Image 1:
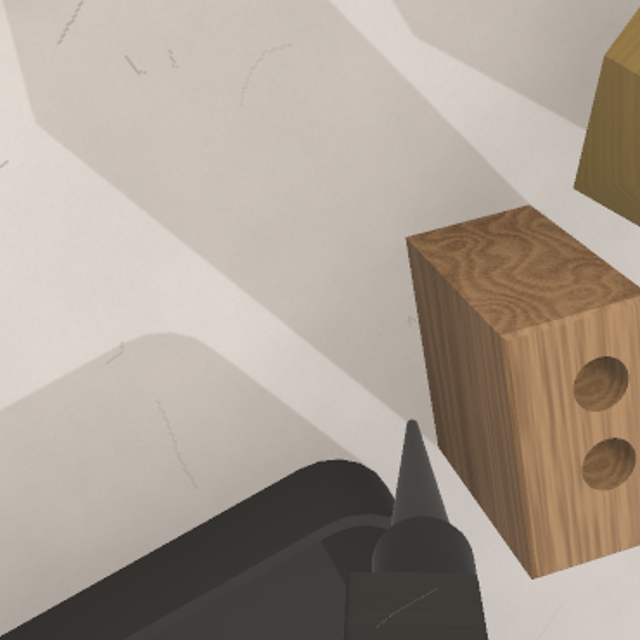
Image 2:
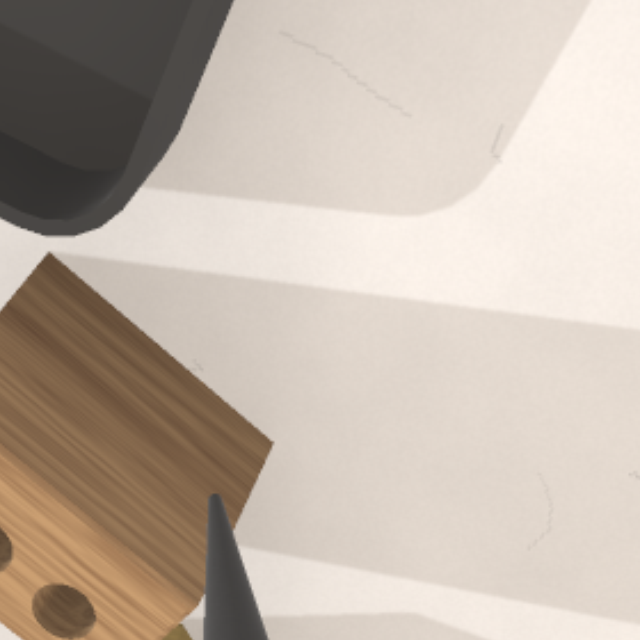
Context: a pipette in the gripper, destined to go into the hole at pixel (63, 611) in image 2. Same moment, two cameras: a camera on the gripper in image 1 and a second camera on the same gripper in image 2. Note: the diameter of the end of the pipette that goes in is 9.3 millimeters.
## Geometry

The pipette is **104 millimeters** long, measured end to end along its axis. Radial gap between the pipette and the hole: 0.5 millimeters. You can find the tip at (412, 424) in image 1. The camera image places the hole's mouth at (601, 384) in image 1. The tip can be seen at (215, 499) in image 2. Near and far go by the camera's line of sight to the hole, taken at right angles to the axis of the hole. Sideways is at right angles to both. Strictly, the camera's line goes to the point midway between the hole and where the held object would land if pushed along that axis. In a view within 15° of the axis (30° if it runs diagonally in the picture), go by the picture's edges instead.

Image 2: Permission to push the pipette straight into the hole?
No. Swing the pipette's rear end 14° left and 13° away from the camera, pivoting on its tip. Move the pipette 11.7 mm left and 32.3 mm away from the camera. Then guide it straight in.
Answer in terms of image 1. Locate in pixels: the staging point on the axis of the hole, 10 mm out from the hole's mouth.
(629, 410)
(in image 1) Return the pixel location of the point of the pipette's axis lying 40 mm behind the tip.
(420, 530)
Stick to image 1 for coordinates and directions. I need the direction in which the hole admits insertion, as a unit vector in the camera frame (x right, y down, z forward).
[-0.25, -0.32, 0.91]
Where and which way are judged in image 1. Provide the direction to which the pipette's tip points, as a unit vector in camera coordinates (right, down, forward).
[0.05, -0.19, 0.98]
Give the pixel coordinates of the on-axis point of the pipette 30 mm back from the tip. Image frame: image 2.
(230, 609)
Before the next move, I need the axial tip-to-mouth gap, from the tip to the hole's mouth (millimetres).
1.6 mm
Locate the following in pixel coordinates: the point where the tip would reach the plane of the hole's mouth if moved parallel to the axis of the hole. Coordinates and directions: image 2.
(217, 493)
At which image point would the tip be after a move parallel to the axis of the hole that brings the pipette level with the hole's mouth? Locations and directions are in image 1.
(409, 420)
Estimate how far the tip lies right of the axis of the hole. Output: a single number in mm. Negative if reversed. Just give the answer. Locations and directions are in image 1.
-28.2
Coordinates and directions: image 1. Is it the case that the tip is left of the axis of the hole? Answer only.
yes
